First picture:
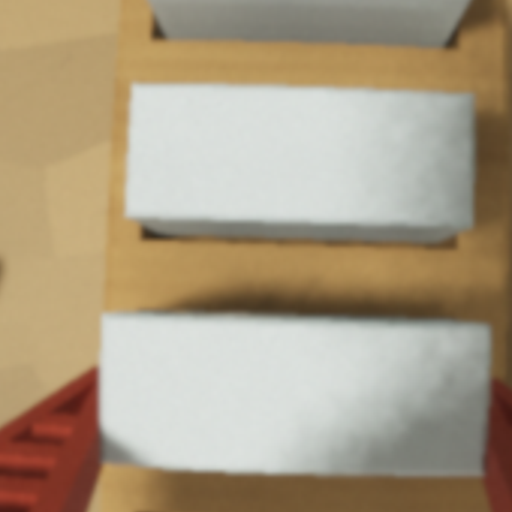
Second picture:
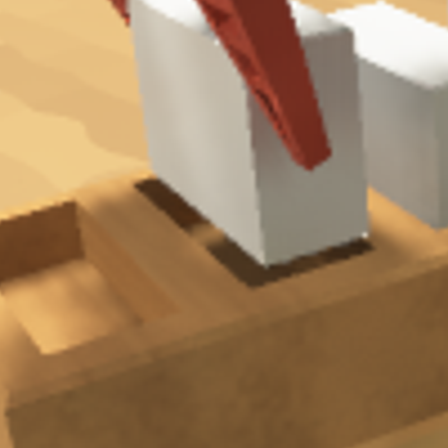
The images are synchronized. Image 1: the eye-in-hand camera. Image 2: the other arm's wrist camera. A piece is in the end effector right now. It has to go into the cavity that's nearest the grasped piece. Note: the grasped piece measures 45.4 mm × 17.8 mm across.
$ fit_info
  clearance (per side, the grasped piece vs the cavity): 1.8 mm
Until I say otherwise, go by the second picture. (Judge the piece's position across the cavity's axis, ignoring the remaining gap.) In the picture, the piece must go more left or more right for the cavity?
More left
